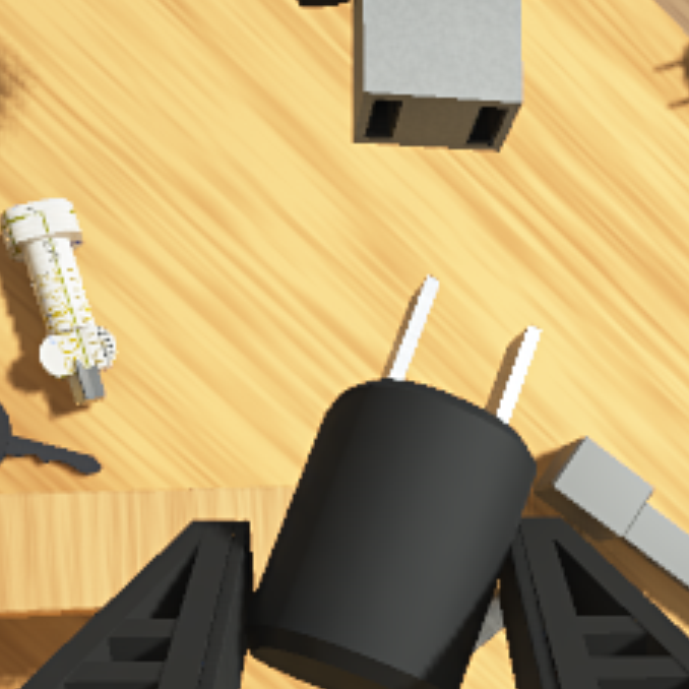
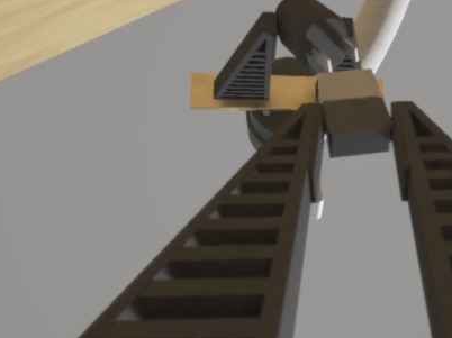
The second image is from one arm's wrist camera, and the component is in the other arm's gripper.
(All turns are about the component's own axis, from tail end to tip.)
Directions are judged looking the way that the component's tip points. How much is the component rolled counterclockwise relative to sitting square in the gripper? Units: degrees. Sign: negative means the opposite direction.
-16.2
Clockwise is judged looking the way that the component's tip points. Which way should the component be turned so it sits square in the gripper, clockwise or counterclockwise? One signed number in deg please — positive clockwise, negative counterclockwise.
-16.2
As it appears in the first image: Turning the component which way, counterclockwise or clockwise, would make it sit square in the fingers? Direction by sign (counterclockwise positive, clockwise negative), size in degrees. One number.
+16.2
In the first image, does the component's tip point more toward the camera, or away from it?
Away
